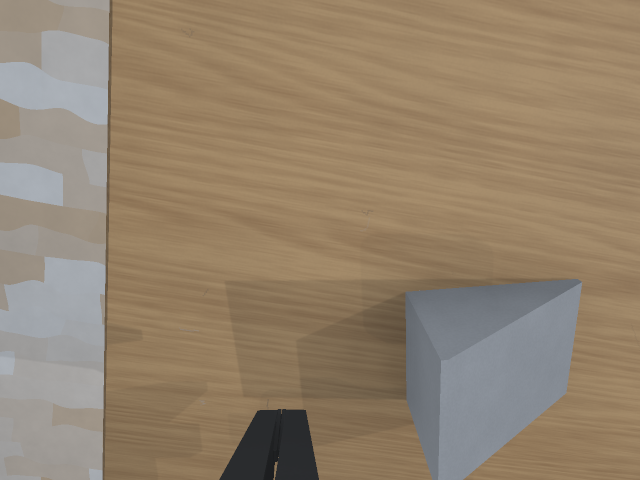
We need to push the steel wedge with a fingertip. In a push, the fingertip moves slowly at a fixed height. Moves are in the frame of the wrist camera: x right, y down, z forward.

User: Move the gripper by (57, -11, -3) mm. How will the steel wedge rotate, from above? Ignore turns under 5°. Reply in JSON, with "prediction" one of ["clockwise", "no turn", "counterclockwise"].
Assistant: {"prediction": "clockwise"}

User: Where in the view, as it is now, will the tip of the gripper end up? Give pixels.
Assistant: (470, 381)

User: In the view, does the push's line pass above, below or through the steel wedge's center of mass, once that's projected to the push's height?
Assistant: Above it
